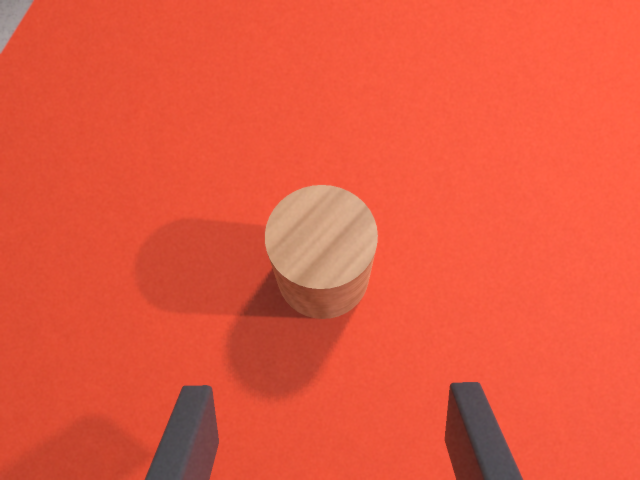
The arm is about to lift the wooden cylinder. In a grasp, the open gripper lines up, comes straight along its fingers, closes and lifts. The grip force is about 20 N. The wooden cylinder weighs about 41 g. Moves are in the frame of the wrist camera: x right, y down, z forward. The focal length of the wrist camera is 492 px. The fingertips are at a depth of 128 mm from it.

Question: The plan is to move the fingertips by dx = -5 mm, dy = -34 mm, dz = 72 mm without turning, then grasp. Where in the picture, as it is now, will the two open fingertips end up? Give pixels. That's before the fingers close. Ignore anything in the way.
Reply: [240, 269] and [387, 266]

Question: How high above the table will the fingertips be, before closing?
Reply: 30 mm

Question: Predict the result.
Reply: It's held firmly, and lifts cleanly.

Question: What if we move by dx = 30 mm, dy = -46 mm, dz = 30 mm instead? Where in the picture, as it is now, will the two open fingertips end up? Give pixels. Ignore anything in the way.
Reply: [329, 238] and [516, 235]

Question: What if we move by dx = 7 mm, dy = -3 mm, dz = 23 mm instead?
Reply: [255, 377] and [450, 375]
